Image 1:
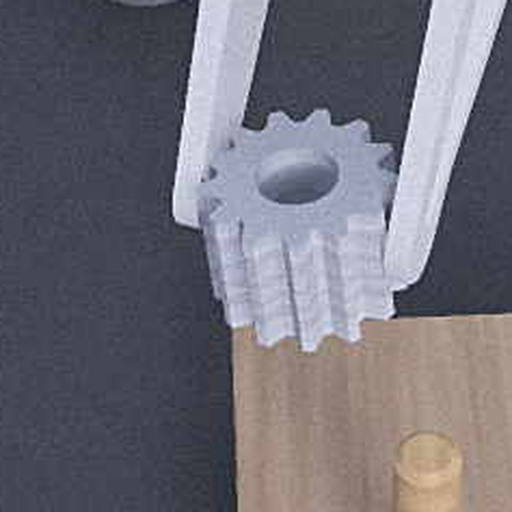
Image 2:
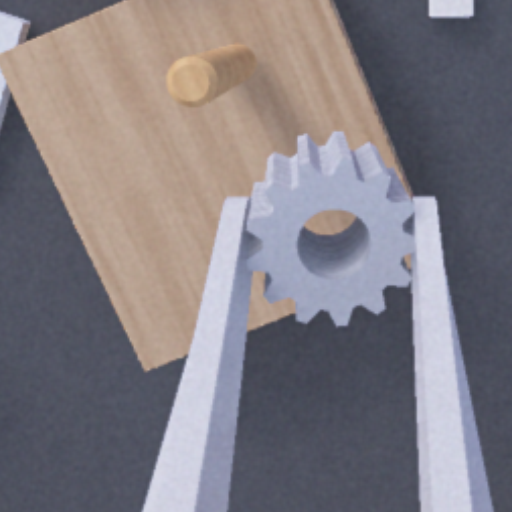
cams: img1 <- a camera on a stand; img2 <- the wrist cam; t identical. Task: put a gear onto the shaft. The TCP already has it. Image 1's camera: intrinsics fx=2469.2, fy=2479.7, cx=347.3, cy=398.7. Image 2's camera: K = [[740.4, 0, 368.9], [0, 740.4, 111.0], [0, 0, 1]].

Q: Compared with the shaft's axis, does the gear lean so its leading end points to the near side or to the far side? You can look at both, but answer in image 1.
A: near side

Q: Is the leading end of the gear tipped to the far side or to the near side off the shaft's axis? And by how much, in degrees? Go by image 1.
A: near side, 4.7°

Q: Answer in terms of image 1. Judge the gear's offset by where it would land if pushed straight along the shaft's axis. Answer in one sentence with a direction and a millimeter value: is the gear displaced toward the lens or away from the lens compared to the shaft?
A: It is displaced 27.6 mm away from the lens.

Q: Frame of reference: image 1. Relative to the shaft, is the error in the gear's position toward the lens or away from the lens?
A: Away from the lens
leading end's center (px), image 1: (310, 280)
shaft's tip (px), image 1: (427, 453)
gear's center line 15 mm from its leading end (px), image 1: (300, 199)
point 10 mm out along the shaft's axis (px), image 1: (429, 406)
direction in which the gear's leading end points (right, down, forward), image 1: [0.08, 0.67, 0.73]
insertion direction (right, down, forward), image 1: [0.00, 0.61, 0.79]
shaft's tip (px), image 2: (190, 82)
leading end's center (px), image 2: (327, 204)
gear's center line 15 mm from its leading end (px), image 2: (332, 234)
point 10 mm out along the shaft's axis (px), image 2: (175, 89)
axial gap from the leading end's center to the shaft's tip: 1.7 mm
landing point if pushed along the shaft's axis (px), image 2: (328, 202)
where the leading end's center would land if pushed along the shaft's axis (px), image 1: (311, 289)
